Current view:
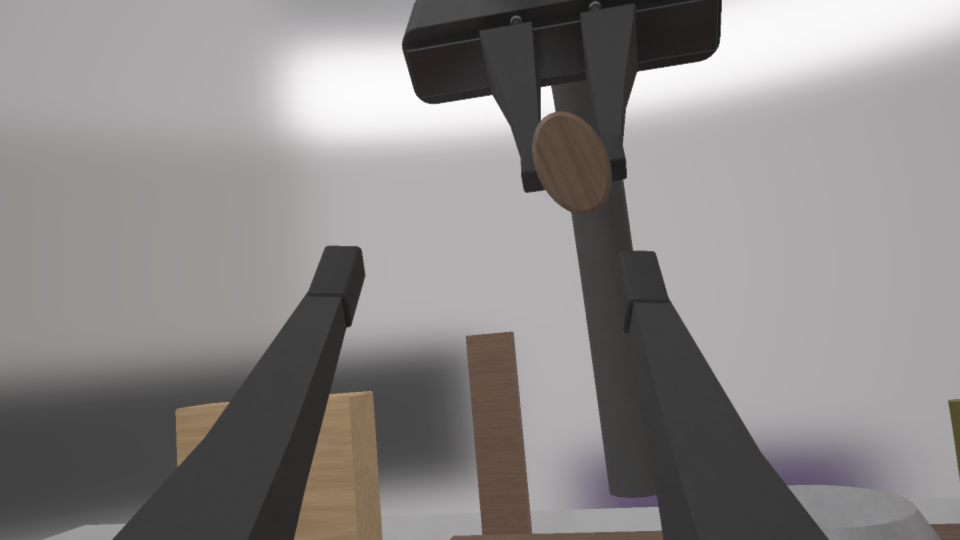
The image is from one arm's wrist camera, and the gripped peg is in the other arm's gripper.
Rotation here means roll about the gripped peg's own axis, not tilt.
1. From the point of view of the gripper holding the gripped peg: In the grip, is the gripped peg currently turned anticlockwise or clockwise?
Clockwise

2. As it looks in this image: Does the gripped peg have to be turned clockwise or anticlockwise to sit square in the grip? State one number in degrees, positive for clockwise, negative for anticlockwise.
17

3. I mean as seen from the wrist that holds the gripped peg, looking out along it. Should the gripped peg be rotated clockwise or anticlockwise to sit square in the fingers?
Anticlockwise

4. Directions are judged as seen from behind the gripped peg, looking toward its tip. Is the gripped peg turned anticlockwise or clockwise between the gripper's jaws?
Clockwise
